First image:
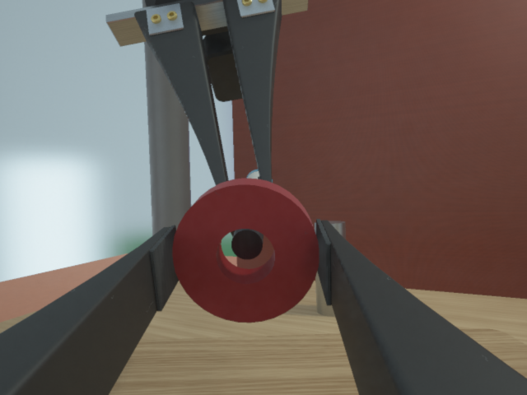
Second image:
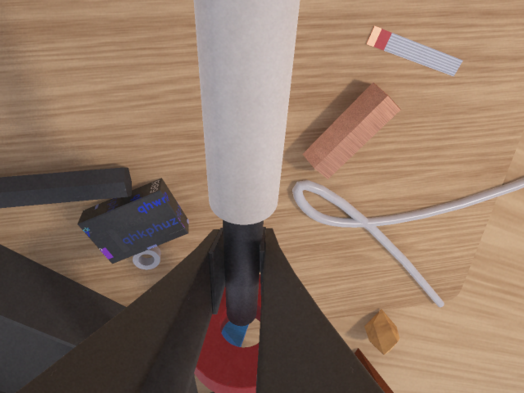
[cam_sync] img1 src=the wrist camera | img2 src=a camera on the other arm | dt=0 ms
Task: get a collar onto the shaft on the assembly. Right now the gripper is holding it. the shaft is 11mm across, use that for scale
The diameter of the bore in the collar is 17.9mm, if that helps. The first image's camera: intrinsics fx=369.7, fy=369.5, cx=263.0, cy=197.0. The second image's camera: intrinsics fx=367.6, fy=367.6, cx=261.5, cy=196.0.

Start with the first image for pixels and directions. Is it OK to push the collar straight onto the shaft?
Yes. It's lined up and straight, so slide it straight on.
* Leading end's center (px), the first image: (248, 243)
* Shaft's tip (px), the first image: (246, 245)
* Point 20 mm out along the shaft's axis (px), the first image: (242, 268)
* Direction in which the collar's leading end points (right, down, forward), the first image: [0.02, -0.22, 0.97]
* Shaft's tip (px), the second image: (241, 311)
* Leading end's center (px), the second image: (244, 323)
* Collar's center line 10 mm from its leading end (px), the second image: (243, 335)
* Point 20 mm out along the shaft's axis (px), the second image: (241, 336)
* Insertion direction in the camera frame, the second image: [0.05, -0.71, -0.70]
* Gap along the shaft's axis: 4.8 mm
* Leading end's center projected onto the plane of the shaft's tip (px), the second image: (244, 316)
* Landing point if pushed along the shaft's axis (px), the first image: (248, 239)
